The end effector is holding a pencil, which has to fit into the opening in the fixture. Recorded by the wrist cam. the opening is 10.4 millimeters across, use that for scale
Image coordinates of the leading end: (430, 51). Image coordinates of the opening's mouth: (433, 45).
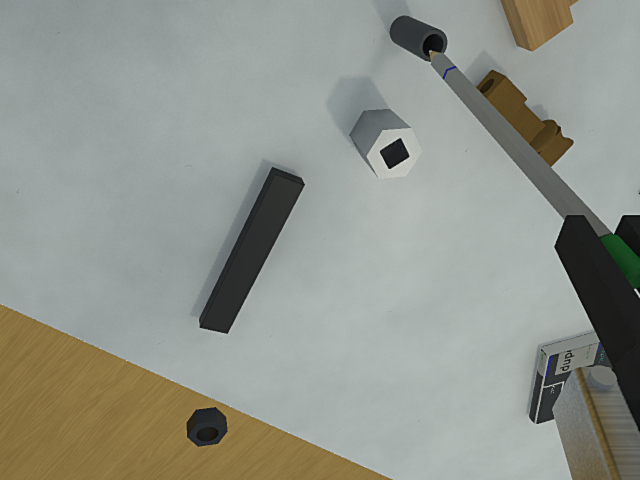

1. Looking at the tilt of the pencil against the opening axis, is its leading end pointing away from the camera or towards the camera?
Towards
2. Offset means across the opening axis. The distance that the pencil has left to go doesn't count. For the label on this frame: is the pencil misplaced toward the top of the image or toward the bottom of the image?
Bottom
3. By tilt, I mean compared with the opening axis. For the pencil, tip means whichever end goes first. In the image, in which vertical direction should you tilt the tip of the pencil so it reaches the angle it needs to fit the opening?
Down
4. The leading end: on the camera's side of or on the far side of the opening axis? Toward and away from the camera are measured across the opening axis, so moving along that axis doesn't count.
Camera's side
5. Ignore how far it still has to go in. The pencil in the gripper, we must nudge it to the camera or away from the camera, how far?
Away from the camera, 2 mm.
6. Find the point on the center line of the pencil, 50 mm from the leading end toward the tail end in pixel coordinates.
(476, 103)
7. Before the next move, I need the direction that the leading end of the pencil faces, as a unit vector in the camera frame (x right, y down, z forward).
[-0.20, -0.67, 0.71]
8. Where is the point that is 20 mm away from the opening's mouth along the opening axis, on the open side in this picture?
(452, 55)
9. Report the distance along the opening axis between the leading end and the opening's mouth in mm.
4 mm
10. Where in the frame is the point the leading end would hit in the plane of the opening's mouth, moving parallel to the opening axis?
(426, 49)
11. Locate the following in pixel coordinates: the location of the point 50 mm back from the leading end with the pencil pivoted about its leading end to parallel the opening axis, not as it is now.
(484, 80)
